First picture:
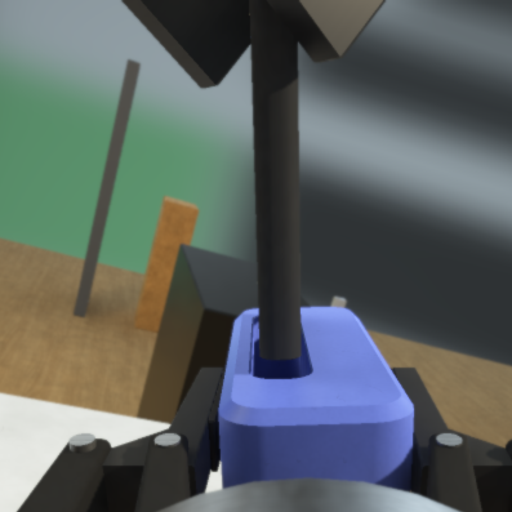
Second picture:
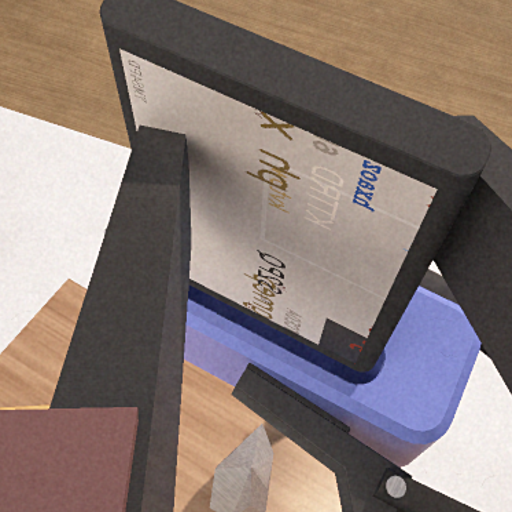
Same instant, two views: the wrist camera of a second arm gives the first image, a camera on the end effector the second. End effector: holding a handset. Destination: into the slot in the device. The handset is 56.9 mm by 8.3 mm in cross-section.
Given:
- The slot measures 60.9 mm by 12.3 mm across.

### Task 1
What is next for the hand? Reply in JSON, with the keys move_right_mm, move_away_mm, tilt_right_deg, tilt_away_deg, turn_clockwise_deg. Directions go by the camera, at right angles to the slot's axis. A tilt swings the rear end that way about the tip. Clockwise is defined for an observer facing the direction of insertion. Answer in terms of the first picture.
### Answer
{"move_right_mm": 0.0, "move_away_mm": 0.4, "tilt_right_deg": 0, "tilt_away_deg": 0, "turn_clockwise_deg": 0}
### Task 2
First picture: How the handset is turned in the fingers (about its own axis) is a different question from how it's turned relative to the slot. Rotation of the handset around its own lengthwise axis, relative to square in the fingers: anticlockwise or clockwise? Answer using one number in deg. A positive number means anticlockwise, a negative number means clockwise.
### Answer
-29
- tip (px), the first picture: (277, 328)
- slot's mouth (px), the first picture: (278, 340)
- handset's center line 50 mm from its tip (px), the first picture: (273, 98)
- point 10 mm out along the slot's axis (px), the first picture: (277, 298)
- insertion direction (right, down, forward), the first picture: [0.01, 0.96, 0.29]
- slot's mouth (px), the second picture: (262, 308)
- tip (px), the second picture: (264, 304)
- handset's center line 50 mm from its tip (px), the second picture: (272, 216)
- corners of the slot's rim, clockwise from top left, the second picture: (166, 231), (390, 344), (369, 392), (141, 273)
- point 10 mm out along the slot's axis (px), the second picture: (264, 294)
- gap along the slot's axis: 0.31 cm
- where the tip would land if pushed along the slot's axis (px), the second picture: (264, 308)
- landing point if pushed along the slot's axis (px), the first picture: (278, 340)
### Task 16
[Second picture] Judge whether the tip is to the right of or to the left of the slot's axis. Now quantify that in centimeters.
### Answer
right, 0.04 cm
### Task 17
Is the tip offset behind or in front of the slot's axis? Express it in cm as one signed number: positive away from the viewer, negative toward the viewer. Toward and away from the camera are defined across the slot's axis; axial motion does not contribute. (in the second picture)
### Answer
-0.02
